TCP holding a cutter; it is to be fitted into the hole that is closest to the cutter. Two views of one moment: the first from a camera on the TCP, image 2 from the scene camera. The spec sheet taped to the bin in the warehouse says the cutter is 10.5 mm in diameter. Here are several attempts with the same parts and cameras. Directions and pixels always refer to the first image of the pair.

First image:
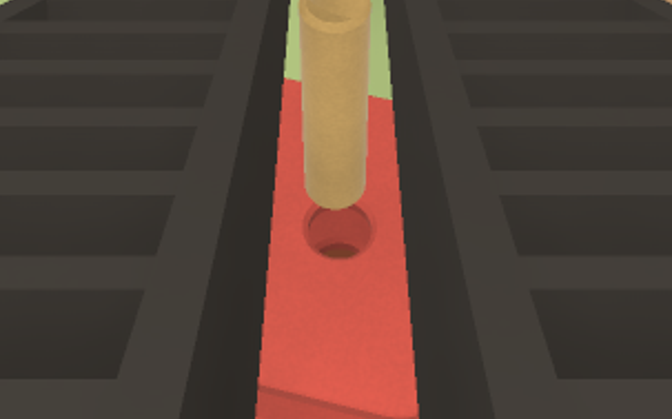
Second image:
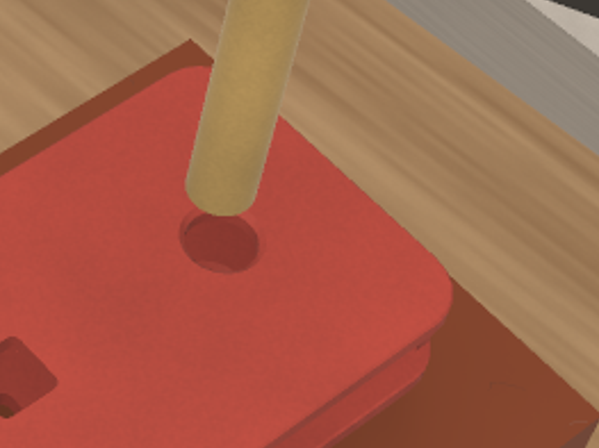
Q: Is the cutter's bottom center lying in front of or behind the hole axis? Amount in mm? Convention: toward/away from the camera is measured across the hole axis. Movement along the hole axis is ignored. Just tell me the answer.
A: 1.9 mm behind

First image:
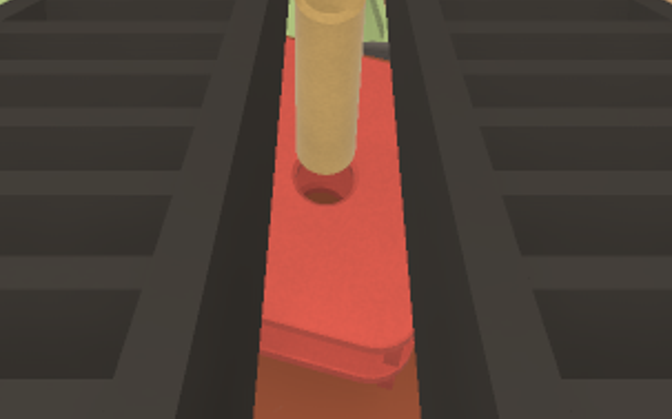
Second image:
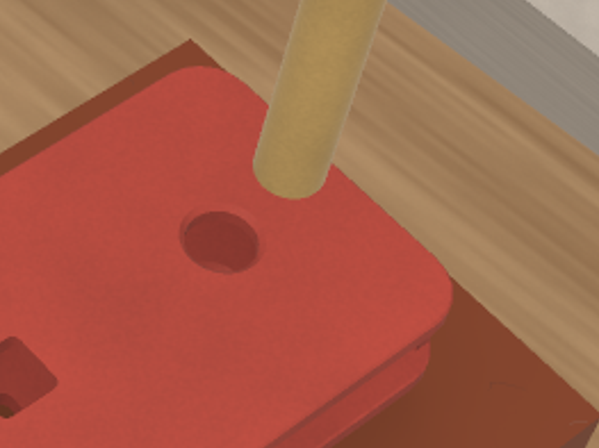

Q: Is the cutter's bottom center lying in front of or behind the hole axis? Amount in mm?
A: 7.6 mm in front

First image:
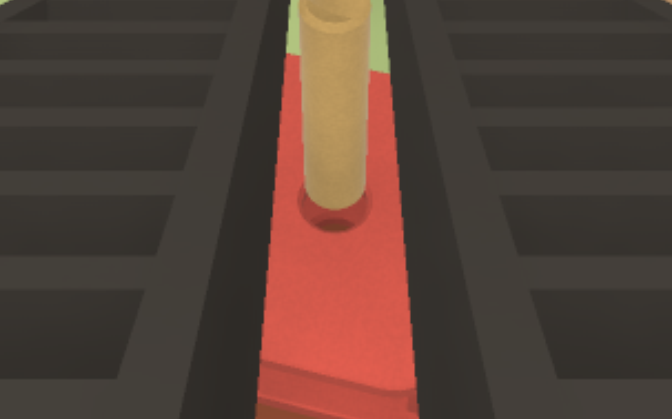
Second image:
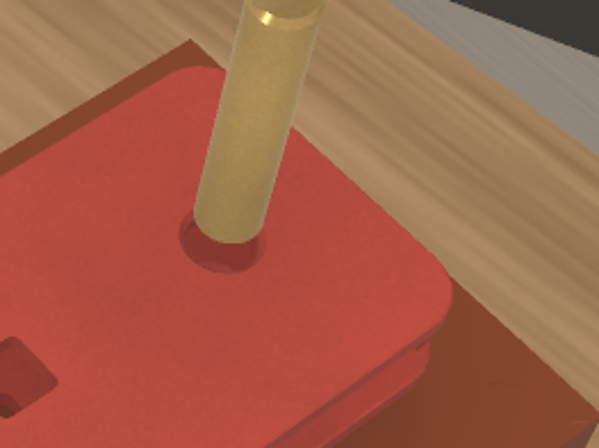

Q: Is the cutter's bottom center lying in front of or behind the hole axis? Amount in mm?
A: 0.0 mm

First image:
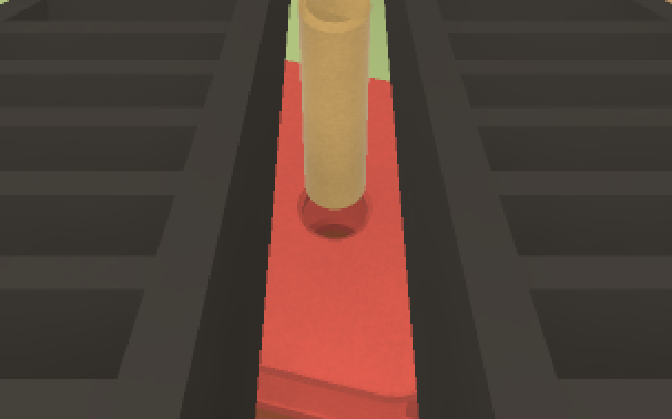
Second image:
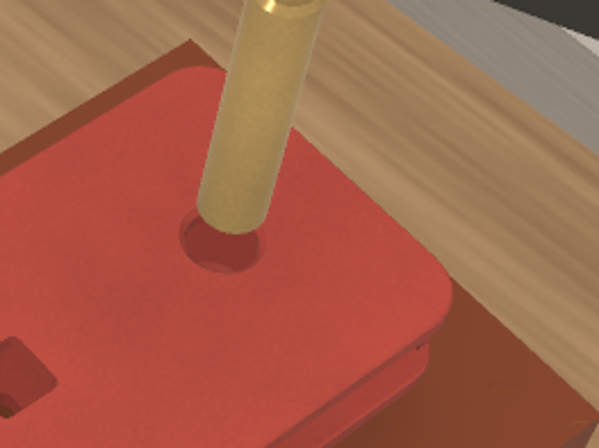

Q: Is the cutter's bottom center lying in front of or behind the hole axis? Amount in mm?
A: 0.2 mm in front
